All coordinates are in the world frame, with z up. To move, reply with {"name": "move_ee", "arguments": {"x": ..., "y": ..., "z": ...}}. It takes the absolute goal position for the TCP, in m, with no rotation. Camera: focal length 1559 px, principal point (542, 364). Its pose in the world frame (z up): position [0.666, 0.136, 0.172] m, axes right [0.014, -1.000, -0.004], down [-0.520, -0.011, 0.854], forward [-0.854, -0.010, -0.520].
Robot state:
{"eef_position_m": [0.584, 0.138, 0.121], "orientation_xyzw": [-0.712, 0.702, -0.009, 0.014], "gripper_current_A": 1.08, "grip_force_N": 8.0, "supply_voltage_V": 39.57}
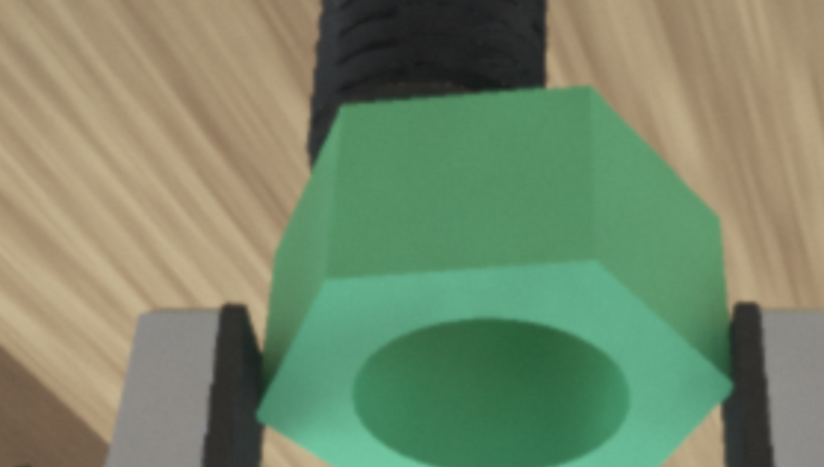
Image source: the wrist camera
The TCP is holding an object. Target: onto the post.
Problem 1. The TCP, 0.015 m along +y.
{"name": "move_ee", "arguments": {"x": 0.584, "y": 0.153, "z": 0.121}}
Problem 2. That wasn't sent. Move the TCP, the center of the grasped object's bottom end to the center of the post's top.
{"name": "move_ee", "arguments": {"x": 0.587, "y": 0.142, "z": 0.118}}
